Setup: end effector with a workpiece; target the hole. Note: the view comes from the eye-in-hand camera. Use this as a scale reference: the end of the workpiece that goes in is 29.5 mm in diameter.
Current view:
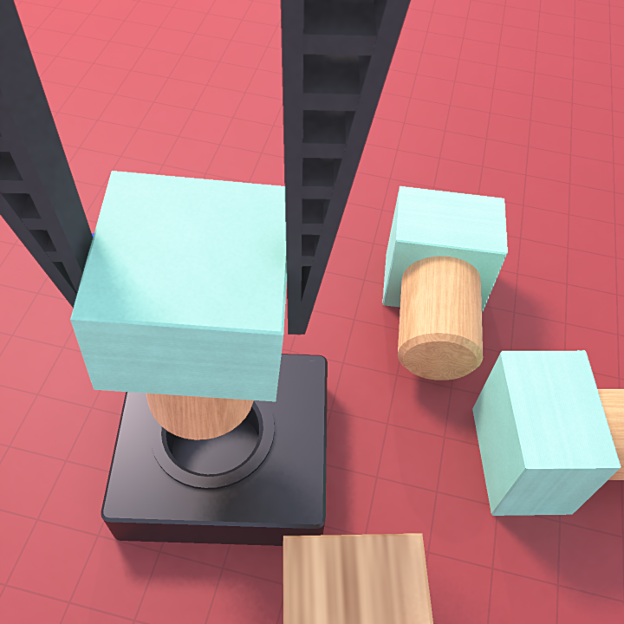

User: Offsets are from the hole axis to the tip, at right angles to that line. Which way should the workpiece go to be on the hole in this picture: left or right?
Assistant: right
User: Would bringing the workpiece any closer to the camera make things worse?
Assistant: Yes
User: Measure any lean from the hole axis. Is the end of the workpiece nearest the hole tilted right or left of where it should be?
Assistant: left
